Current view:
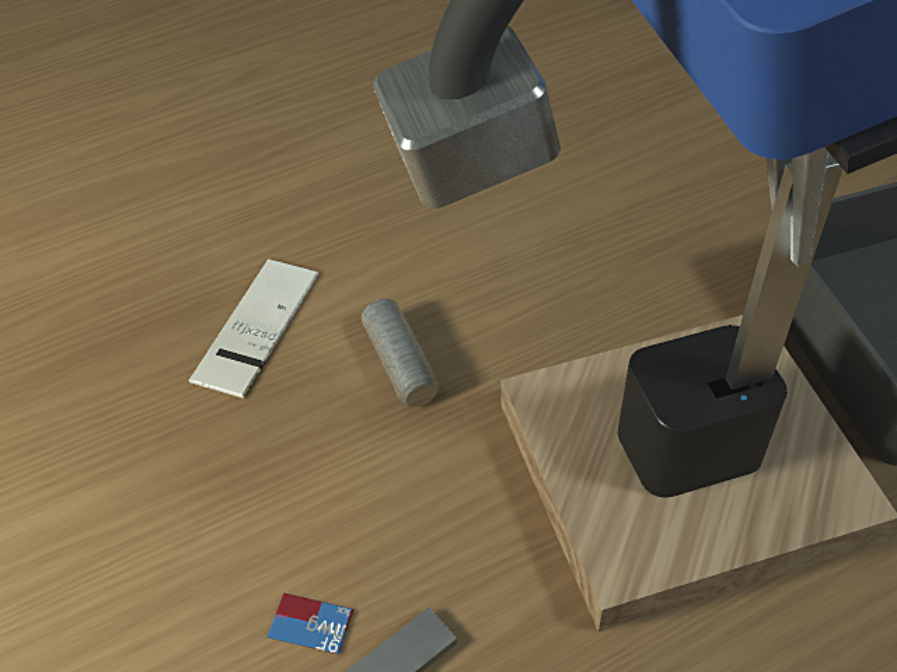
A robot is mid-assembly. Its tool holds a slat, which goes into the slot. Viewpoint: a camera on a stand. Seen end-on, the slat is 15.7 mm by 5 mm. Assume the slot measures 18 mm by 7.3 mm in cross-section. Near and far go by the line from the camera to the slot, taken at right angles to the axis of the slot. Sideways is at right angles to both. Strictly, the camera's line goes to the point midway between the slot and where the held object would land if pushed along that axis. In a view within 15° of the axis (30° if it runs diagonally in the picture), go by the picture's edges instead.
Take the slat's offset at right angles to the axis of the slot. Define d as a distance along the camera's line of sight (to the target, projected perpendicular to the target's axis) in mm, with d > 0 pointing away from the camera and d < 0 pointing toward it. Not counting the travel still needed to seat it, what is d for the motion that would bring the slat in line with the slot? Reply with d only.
-2.5
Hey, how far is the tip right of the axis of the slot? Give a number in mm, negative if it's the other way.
3.9
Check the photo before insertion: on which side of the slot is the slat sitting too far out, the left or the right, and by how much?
The right, 3.9 mm
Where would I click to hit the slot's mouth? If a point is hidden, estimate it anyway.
[735, 384]
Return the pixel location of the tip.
[748, 379]
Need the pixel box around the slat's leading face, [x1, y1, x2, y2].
[725, 368, 772, 390]
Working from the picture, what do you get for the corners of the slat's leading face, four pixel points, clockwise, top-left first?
[725, 379], [765, 368], [772, 378], [731, 390]
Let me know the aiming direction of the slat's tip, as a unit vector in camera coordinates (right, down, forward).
[0.03, 0.64, 0.77]
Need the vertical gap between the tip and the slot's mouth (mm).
1.8
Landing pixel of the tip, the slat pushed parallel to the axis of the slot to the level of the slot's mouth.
[747, 382]
